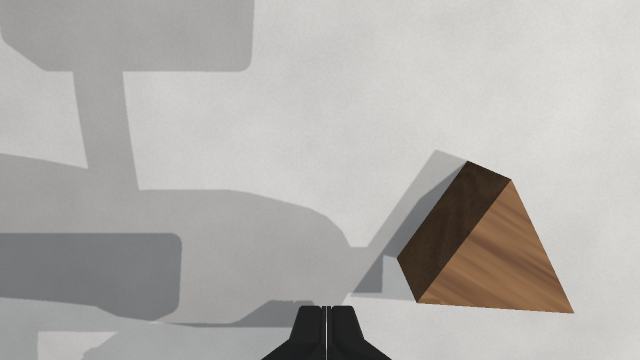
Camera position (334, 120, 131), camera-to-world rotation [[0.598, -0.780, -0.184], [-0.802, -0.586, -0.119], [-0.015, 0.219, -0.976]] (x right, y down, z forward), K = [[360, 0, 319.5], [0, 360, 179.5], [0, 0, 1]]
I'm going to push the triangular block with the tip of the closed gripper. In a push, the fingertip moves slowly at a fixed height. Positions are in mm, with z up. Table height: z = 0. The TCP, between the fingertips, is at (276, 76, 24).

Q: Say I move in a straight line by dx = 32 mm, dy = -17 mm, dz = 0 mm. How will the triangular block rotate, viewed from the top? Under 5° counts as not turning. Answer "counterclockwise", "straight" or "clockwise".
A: straight

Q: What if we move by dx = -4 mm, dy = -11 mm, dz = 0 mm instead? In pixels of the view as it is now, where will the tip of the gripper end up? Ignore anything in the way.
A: (345, 346)
